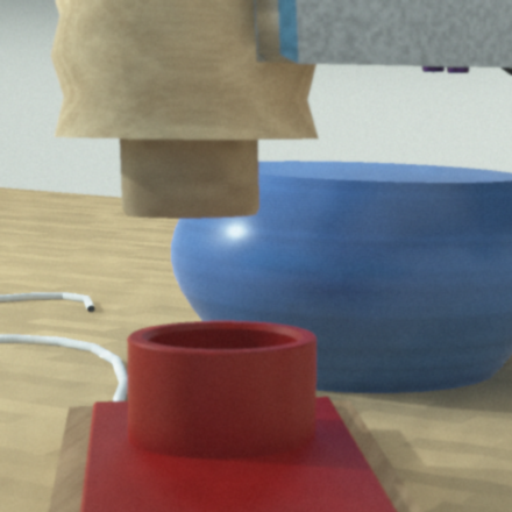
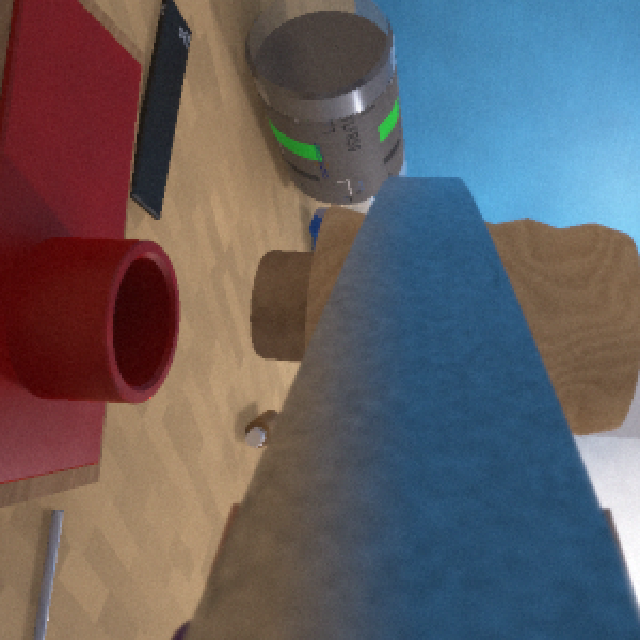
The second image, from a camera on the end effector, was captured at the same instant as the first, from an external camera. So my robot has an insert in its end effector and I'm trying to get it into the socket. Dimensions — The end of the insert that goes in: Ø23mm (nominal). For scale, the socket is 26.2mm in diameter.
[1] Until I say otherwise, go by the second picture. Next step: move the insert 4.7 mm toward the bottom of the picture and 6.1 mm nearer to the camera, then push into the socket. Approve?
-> Yes. It's already straight, so go ahead.
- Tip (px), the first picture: (192, 214)
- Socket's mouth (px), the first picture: (223, 335)
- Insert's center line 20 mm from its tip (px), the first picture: (188, 97)
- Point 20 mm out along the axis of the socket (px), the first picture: (223, 225)
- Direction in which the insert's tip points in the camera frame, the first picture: [-0.01, 0.99, 0.15]
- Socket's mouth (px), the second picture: (147, 321)
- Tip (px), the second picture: (265, 303)
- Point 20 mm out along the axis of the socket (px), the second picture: (244, 325)
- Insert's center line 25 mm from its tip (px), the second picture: (383, 312)
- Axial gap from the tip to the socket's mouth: 22.3 mm
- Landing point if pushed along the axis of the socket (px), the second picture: (161, 299)
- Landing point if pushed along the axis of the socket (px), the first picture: (192, 340)

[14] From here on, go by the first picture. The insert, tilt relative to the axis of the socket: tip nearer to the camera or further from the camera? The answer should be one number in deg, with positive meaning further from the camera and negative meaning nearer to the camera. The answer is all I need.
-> -2

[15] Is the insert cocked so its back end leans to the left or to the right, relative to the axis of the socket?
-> Left

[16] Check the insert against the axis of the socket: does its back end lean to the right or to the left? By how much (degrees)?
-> 2° left
